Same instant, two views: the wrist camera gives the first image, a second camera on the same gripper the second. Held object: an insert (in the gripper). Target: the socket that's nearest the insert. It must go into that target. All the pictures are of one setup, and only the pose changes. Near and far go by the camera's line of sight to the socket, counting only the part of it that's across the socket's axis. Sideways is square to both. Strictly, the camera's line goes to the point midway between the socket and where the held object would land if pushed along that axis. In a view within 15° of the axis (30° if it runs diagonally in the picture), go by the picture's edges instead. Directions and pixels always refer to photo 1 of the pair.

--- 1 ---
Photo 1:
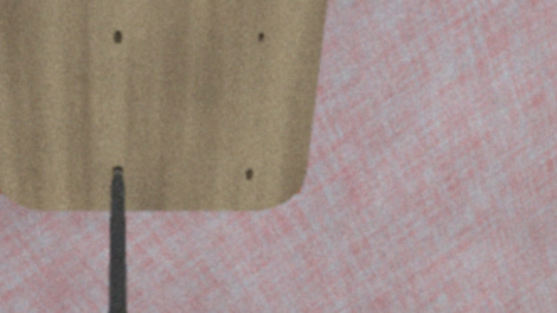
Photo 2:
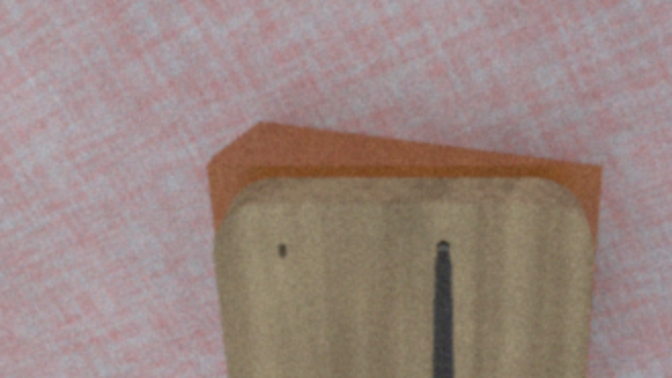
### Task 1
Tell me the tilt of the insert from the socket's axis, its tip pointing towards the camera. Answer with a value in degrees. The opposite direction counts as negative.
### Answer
0.0
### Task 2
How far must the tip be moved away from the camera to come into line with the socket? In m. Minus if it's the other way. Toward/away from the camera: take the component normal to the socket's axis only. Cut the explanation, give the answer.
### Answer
0.000

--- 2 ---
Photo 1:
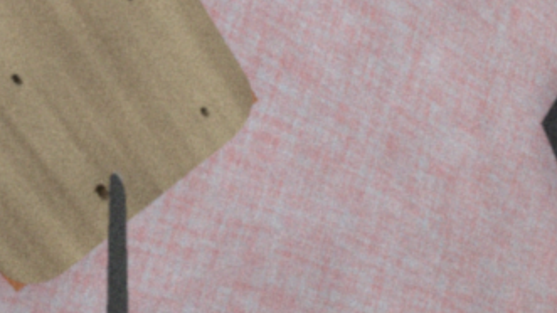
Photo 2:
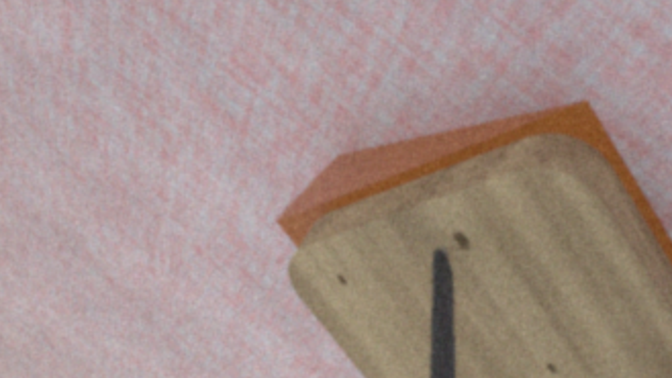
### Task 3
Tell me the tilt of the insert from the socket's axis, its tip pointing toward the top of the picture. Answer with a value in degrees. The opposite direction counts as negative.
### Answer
+10.7
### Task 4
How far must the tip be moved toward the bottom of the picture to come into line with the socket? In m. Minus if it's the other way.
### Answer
+0.003

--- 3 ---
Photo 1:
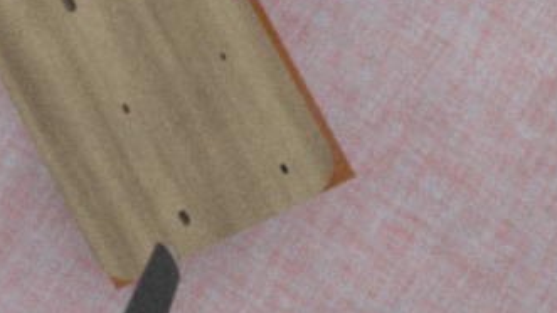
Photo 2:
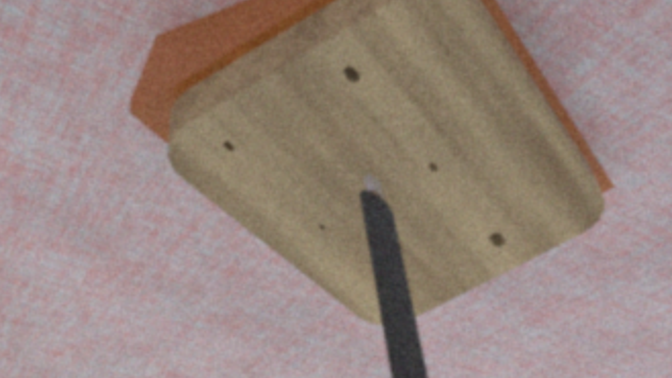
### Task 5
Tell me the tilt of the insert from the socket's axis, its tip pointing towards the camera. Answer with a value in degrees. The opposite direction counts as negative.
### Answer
0.0
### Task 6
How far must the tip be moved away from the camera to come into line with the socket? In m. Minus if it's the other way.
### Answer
0.000
